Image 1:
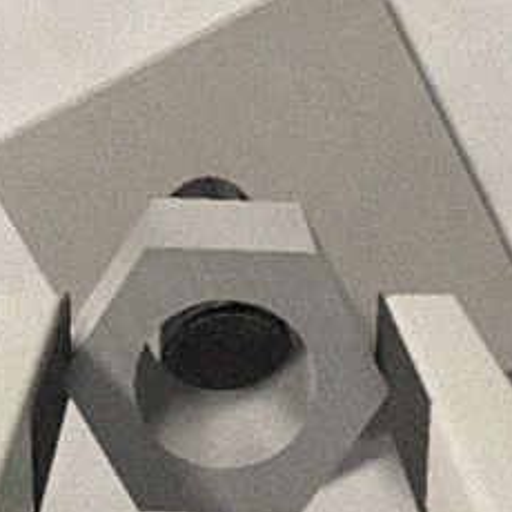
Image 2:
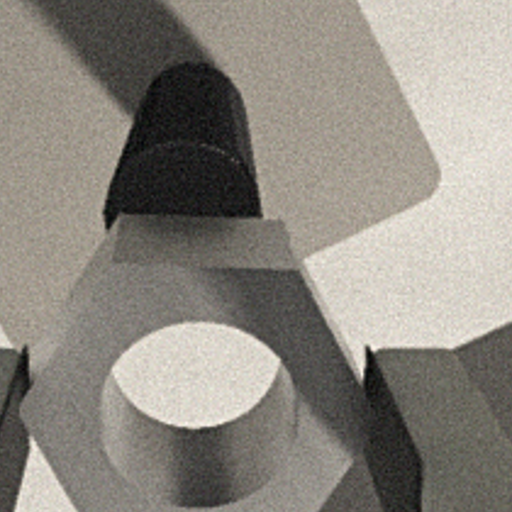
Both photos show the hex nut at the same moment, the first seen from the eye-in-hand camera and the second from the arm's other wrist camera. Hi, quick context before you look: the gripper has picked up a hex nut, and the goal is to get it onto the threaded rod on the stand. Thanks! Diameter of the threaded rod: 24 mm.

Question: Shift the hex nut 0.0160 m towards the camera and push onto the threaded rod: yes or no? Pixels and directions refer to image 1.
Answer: No. That move goes the wrong way. Swing the hex nut's rear end 2° right, pivoting on its leading end. Move the hex nut 0.0160 m away from the camera. Then slide it straight on.
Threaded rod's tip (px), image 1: (229, 380)
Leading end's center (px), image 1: (221, 318)
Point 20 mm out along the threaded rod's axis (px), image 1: (239, 449)
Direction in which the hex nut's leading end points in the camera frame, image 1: [0.00, -0.18, 0.98]
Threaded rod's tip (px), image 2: (182, 218)
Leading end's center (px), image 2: (194, 347)
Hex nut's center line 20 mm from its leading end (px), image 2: (198, 415)
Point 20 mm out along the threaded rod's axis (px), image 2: (178, 264)
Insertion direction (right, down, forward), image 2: [0.04, -0.18, 0.98]
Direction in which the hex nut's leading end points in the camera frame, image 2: [0.00, -0.18, 0.98]
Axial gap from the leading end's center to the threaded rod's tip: 0.0097 m
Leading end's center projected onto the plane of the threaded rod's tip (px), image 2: (195, 320)
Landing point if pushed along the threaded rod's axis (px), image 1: (217, 292)
